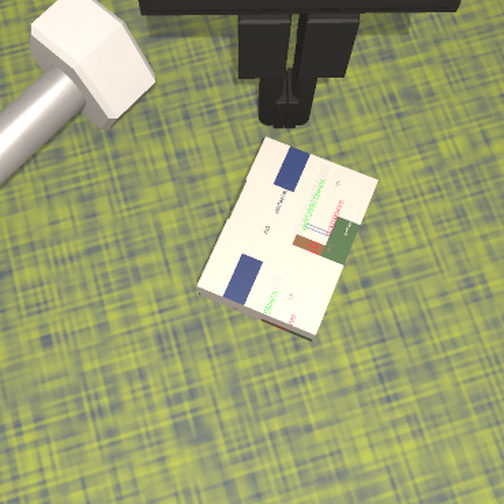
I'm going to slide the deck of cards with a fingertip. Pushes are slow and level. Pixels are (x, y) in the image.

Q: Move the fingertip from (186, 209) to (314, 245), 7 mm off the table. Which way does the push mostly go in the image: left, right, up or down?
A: right

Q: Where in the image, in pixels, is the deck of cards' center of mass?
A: (288, 238)

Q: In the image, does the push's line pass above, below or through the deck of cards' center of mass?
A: Through it

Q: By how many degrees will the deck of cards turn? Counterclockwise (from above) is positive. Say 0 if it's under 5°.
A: 0
